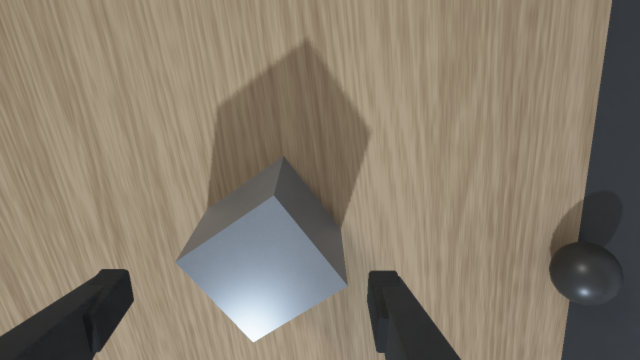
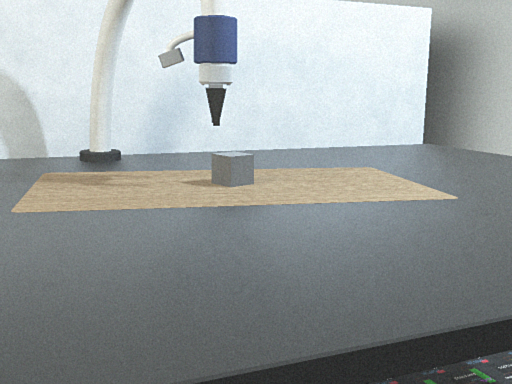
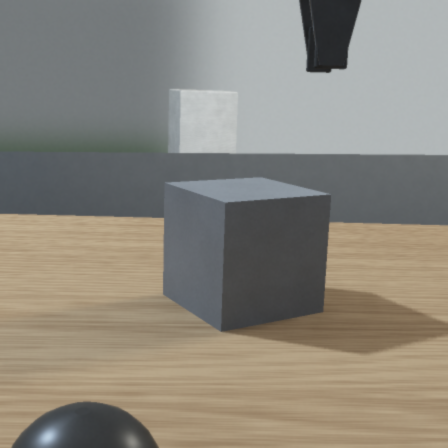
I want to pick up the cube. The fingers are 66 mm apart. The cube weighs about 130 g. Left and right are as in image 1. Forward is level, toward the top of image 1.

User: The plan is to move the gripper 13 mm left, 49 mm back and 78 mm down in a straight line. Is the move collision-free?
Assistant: No.
